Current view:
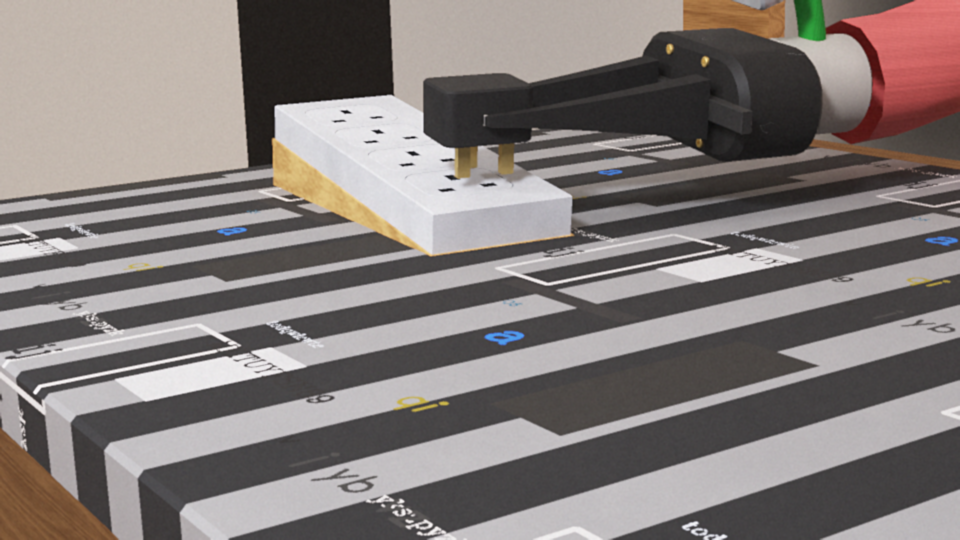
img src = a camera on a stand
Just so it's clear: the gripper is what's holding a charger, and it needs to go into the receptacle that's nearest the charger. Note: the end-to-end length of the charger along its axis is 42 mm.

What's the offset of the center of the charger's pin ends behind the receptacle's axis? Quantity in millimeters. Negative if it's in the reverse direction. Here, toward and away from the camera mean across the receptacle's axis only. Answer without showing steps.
1.9
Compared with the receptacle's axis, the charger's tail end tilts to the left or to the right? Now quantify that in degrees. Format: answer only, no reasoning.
left, 0.7°
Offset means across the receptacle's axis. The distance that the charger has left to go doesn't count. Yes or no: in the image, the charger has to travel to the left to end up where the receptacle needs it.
Yes
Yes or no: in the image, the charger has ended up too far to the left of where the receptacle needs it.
No
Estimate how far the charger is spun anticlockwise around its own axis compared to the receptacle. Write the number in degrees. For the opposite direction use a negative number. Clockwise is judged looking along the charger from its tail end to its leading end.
-4.4
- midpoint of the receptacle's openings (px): (458, 181)
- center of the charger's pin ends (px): (476, 170)
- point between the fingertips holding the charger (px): (469, 112)
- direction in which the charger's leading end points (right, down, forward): [-0.02, 0.94, 0.33]
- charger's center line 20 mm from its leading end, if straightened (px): (477, 129)
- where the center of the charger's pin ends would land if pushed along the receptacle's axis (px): (476, 181)
